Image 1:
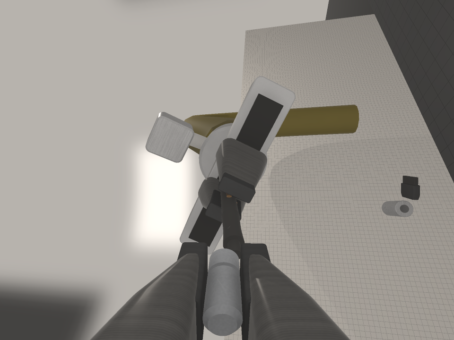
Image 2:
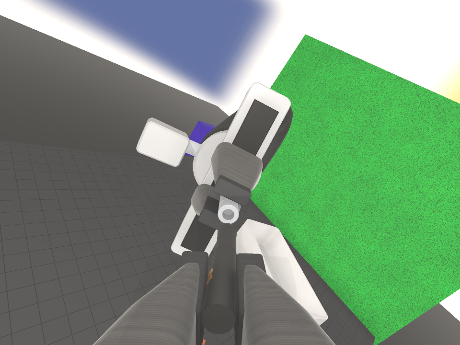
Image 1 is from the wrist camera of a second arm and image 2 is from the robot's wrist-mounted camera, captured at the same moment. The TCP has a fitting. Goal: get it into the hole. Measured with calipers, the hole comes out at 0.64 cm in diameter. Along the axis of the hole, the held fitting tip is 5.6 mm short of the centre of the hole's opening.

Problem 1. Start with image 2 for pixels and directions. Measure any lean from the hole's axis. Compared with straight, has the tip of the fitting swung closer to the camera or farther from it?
farther
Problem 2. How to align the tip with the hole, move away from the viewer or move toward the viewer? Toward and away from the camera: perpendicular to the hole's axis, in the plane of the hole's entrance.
toward
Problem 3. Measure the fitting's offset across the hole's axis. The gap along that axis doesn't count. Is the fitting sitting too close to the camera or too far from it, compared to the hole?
Too far
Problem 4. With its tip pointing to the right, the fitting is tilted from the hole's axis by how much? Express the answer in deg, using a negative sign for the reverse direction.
1
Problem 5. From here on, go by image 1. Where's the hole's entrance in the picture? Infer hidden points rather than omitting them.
(224, 260)
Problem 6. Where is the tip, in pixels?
(235, 255)
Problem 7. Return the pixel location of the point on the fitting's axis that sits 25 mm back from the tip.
(231, 221)
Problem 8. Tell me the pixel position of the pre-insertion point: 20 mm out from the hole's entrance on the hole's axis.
(225, 231)
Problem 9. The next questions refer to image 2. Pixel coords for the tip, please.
(227, 227)
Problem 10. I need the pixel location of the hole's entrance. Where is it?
(228, 214)
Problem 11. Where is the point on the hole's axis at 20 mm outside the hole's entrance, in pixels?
(227, 232)
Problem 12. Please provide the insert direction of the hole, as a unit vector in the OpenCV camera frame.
[0.01, -0.24, 0.97]
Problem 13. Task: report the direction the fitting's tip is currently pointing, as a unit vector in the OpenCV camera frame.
[0.03, -0.16, 0.99]
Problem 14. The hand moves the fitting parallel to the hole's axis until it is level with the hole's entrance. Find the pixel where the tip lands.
(227, 222)
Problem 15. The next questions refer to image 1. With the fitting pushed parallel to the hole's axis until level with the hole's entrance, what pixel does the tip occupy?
(235, 264)
